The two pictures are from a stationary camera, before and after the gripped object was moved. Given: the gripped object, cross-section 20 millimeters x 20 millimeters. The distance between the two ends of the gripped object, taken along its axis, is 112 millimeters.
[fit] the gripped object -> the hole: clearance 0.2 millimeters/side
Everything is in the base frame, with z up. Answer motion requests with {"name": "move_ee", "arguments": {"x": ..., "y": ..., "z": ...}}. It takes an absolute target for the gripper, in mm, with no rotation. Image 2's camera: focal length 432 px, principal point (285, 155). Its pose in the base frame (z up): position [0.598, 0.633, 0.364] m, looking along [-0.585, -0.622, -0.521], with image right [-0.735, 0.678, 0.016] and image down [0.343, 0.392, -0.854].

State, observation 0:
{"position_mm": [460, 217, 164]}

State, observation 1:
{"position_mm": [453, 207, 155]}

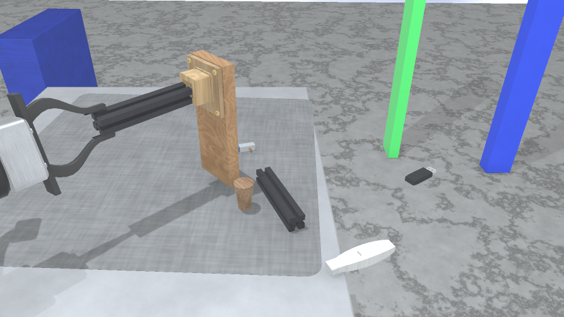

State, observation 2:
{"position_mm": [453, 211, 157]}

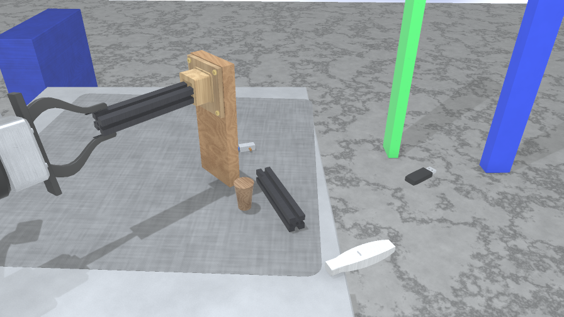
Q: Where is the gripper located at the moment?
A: [453, 211, 157]
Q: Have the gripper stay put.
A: {"name": "move_ee", "arguments": {"x": 453, "y": 211, "z": 157}}
